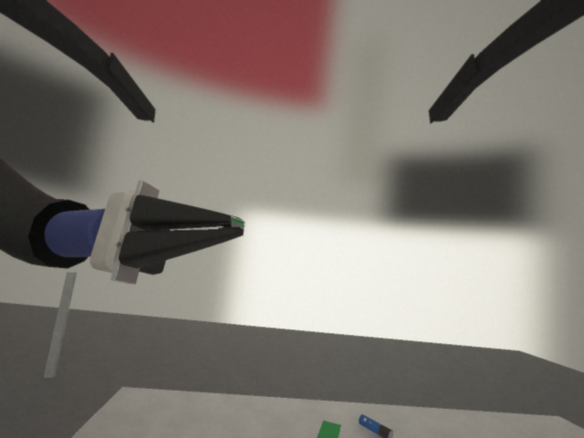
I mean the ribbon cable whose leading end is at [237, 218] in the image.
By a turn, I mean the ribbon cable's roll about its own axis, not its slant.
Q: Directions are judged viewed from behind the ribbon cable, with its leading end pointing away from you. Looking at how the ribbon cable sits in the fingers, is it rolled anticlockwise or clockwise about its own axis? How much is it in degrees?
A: 15 degrees anticlockwise

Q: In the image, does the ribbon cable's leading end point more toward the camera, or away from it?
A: toward
